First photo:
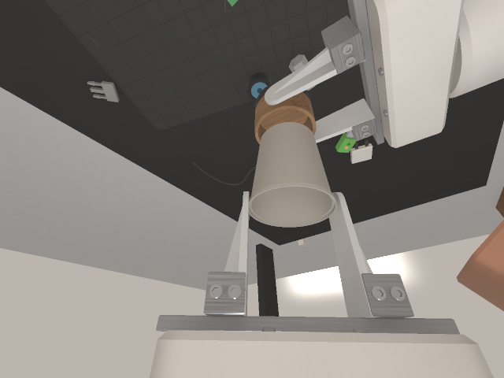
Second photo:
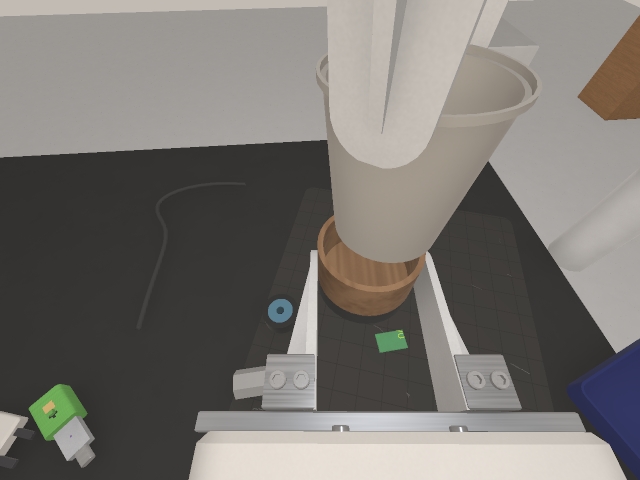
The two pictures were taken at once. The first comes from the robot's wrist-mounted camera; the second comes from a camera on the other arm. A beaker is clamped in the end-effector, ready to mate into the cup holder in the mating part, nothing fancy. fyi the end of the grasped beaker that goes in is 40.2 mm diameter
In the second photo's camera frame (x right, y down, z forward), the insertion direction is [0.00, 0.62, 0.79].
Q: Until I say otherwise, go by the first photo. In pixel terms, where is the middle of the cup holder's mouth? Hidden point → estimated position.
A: [285, 132]
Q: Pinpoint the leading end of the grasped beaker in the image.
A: [287, 143]
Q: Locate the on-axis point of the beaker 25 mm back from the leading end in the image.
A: [288, 169]
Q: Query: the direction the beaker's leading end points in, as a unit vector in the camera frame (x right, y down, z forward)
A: [0.05, -0.84, 0.54]
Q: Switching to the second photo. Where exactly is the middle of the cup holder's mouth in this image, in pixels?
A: [370, 243]
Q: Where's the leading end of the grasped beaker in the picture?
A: [384, 222]
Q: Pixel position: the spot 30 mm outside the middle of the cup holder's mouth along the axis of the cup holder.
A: [382, 194]
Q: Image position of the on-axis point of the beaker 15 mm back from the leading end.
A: [391, 194]
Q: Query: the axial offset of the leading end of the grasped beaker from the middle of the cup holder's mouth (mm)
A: 16.1
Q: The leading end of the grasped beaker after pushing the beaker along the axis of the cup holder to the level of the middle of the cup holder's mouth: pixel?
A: [377, 246]
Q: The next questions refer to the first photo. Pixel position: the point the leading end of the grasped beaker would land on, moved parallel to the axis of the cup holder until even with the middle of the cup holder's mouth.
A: [285, 129]
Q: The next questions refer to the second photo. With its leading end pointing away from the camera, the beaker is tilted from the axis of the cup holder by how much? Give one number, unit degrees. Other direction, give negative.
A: -2.2
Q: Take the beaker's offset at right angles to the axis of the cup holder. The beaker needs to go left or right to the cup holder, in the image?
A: Left
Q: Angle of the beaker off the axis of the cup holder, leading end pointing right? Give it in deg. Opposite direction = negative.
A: 1.1
